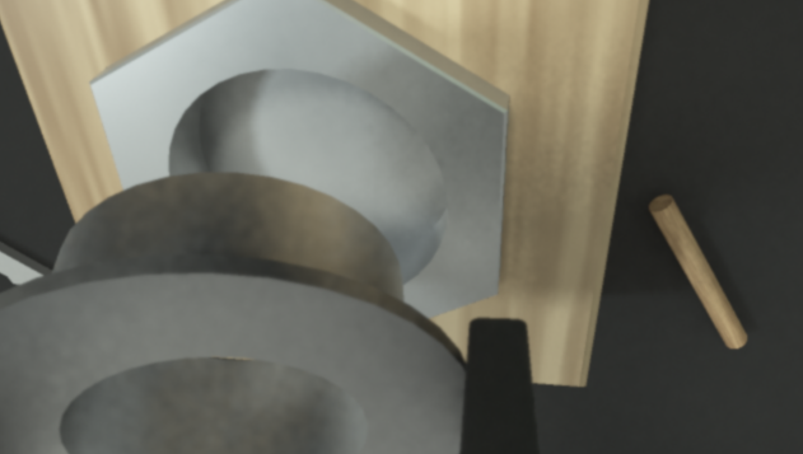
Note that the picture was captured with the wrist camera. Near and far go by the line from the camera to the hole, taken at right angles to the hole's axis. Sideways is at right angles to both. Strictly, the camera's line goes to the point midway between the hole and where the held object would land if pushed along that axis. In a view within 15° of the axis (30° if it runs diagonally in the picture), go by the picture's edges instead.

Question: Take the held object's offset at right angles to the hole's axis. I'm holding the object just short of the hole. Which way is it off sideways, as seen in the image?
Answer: Left.

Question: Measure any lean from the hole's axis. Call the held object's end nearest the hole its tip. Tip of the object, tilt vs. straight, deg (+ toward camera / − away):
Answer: 3°

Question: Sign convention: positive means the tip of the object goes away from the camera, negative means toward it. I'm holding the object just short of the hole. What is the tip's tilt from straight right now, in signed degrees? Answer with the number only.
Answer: -3

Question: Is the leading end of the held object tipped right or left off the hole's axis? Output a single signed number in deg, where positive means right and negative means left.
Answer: -16

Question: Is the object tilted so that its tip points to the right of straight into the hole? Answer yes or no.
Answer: no

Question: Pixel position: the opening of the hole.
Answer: (309, 198)

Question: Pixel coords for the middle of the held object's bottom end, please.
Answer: (240, 291)

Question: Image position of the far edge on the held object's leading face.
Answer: (196, 375)

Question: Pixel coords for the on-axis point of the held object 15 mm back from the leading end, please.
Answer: (226, 401)

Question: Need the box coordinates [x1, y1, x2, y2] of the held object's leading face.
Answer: [58, 172, 401, 379]

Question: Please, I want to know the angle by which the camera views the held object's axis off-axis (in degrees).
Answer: 51°

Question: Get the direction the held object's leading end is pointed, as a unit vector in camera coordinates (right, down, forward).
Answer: [-0.14, -0.71, 0.69]

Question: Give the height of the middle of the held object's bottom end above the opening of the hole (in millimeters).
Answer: 22.3 mm

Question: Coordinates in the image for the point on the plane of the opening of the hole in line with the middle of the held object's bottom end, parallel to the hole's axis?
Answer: (294, 189)

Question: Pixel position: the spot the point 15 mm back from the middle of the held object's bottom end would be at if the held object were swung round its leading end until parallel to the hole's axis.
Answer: (189, 386)
